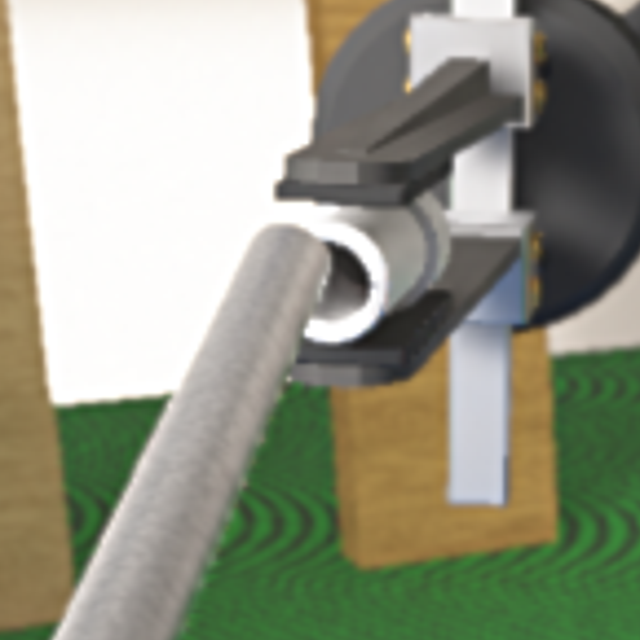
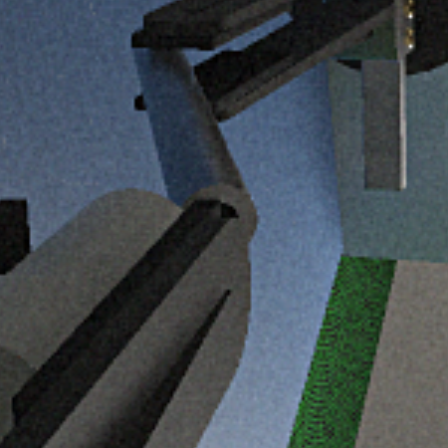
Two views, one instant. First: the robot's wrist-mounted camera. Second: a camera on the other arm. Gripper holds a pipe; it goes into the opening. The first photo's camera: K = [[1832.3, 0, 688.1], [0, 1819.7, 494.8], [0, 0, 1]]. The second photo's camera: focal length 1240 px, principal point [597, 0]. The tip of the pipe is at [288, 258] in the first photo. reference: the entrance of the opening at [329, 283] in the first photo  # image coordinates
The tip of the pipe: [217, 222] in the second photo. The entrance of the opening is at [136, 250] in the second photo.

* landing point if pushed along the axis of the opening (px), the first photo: [314, 241]
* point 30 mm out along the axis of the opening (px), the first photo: [261, 337]
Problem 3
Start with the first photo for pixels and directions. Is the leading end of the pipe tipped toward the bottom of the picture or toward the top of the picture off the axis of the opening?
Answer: up
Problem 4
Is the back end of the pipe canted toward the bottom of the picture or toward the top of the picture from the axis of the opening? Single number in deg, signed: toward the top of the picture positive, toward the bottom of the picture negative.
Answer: -21.5
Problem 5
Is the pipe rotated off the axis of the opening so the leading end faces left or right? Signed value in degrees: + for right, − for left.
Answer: 2.0
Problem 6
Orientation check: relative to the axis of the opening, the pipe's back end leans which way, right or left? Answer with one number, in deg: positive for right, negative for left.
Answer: -2.0
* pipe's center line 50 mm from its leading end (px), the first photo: [145, 580]
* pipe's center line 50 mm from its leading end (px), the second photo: [180, 117]
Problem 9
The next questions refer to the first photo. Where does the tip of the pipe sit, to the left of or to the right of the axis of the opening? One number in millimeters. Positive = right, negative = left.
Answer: -1.3
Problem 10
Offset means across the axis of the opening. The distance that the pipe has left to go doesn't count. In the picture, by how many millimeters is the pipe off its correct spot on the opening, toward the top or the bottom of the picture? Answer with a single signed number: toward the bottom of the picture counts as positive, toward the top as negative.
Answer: -4.5 mm
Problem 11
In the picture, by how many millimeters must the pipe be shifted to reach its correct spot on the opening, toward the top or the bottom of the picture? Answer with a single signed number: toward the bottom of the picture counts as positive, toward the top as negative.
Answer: +4.5 mm
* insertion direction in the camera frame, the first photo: [0.02, -0.27, 0.96]
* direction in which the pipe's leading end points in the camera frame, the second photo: [0.39, 0.14, -0.91]
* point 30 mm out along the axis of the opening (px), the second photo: [222, 159]
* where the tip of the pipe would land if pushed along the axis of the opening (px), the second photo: [182, 264]
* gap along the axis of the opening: 11.9 mm
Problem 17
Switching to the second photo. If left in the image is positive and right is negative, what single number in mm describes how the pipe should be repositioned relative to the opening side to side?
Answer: +4.5 mm
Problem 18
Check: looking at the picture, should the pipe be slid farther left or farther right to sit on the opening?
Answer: Farther left
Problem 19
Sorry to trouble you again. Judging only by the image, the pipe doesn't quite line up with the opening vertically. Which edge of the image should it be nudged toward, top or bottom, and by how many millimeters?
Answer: Top, 1.5 mm
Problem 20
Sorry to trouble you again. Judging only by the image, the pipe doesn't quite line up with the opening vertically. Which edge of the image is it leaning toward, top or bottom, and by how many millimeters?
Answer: Bottom, 1.5 mm
